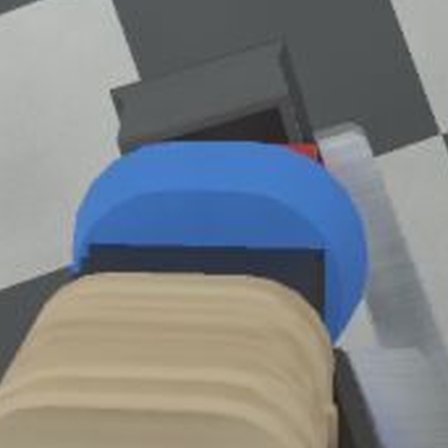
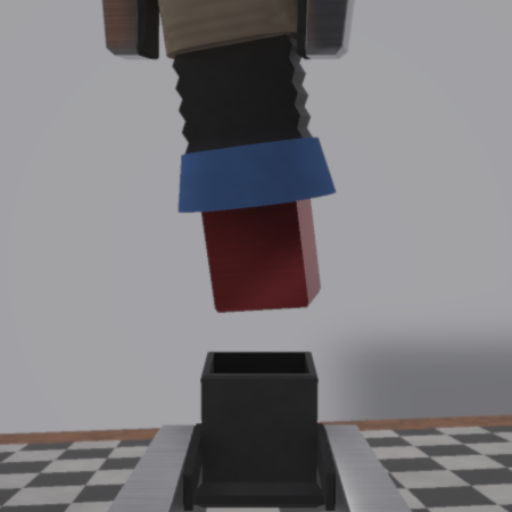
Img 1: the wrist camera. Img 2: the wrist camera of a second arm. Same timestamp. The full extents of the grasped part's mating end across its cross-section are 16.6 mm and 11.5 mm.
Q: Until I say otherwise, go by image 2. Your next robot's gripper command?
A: Tilt the grasped part's back end 7° right, pivoting on its tip. Roll it 16° counterclockwise, as seen from its back end. Shift the grasped part 1.9 mm left and 0.8 mm to the near side. Then push it straight in.

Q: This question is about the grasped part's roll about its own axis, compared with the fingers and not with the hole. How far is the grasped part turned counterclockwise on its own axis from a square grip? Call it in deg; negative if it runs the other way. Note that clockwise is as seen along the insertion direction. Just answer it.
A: 0
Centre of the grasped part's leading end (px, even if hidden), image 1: (236, 194)
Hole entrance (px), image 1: (220, 177)
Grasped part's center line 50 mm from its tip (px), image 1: (170, 410)
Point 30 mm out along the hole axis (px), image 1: (225, 267)
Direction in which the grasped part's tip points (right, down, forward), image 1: [0.16, -0.19, 0.97]
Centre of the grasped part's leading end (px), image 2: (269, 302)
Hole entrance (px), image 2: (259, 362)
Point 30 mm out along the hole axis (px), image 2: (259, 195)
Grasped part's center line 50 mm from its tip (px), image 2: (232, 10)
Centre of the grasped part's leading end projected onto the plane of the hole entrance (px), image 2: (269, 361)
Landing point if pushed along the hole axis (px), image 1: (234, 166)

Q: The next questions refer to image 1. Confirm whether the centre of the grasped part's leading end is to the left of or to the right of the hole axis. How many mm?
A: Right, 1.6 mm

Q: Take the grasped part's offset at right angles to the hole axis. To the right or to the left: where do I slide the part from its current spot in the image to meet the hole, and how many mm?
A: To the left, 1.6 mm
